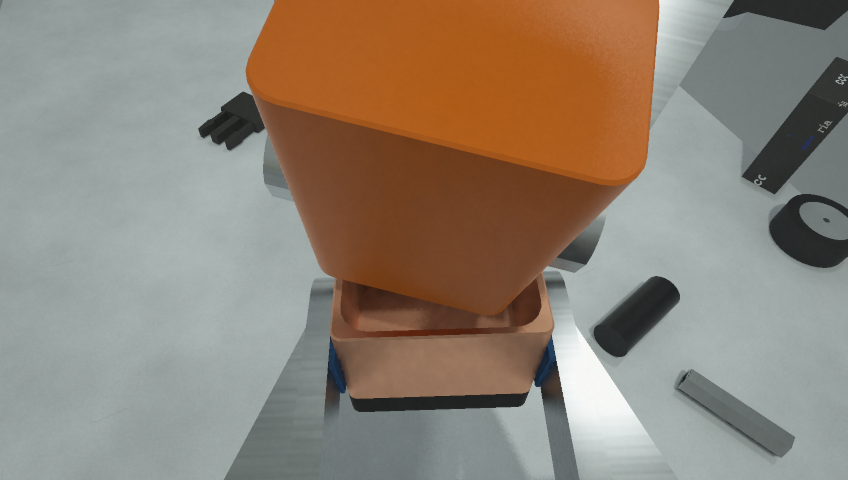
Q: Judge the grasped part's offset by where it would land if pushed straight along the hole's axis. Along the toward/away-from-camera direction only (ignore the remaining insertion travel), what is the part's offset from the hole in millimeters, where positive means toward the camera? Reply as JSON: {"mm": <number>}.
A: {"mm": 0.8}
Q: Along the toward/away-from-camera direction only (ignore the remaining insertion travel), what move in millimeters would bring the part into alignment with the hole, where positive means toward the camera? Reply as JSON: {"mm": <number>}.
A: {"mm": -0.8}
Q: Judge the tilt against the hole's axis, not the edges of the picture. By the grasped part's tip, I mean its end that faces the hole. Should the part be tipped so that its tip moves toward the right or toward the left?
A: Its tip should move toward the right.
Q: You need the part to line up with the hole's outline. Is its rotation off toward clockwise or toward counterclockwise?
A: It's off toward clockwise.
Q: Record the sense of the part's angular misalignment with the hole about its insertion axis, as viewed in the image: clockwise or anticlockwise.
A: clockwise
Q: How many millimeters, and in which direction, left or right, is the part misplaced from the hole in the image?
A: 2.7 mm, left
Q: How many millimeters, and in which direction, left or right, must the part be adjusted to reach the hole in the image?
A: 2.7 mm, right
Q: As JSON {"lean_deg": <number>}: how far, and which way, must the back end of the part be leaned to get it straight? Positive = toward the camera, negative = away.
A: {"lean_deg": -18}
